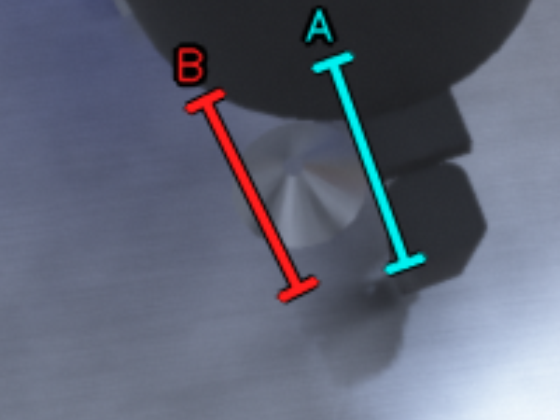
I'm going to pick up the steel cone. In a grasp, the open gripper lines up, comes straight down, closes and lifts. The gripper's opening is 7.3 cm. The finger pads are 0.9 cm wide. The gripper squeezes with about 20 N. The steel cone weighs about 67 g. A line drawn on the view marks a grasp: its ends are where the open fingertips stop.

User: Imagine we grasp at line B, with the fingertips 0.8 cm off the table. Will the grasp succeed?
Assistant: No
